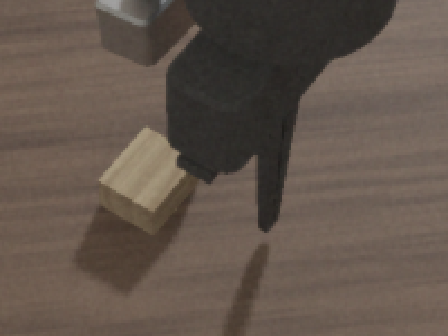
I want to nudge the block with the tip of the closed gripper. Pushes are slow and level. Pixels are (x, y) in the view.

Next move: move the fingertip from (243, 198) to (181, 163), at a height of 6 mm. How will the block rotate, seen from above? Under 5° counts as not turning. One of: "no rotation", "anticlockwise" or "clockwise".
anticlockwise
